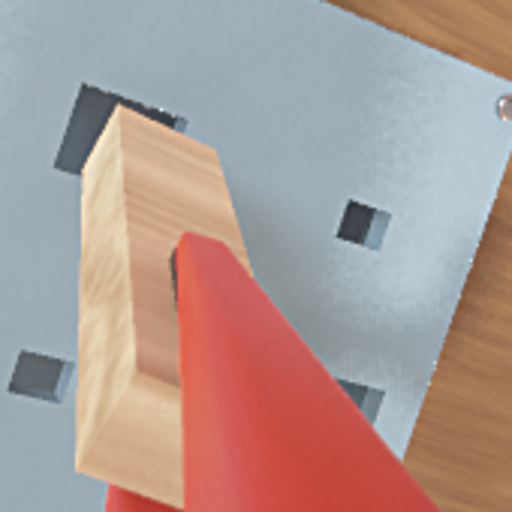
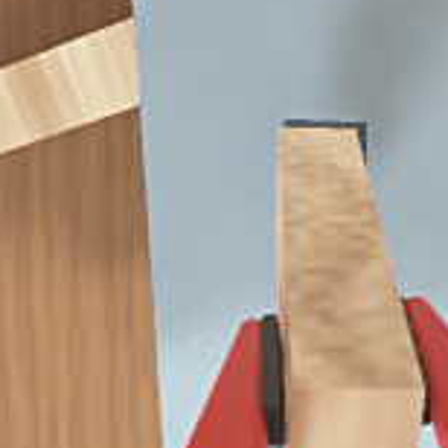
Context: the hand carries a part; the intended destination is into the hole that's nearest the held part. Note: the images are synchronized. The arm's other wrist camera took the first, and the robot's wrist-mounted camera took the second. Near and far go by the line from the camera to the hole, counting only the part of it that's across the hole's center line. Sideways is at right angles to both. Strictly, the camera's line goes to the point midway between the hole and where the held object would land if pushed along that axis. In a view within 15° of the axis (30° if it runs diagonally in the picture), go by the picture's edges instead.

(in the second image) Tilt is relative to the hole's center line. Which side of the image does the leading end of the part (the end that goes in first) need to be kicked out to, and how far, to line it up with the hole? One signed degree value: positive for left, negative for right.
-20°

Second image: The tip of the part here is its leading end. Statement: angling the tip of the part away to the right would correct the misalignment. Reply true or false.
true

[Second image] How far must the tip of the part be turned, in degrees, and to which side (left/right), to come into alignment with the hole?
20 degrees, right

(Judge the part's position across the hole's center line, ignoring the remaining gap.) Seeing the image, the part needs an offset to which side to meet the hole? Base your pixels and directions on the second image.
The left

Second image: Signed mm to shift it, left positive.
0.9 mm

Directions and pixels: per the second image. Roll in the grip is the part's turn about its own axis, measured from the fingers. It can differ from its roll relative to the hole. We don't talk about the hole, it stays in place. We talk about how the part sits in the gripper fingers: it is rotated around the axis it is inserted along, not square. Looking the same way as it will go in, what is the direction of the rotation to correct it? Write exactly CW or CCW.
CCW

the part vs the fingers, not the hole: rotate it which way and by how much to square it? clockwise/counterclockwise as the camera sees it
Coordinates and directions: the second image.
counterclockwise, 9°

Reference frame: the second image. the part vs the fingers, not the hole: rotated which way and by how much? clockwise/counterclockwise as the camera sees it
clockwise, 9°

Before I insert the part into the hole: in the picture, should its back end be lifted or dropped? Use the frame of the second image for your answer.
Lifted

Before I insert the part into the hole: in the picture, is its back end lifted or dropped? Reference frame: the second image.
Dropped

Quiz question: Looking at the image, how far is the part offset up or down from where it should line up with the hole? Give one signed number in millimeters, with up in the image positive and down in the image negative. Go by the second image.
+2.5 mm

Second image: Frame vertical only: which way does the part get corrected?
Toward the bottom

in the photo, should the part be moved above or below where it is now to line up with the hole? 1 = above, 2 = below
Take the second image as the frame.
2

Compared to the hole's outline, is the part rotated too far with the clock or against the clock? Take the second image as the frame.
with
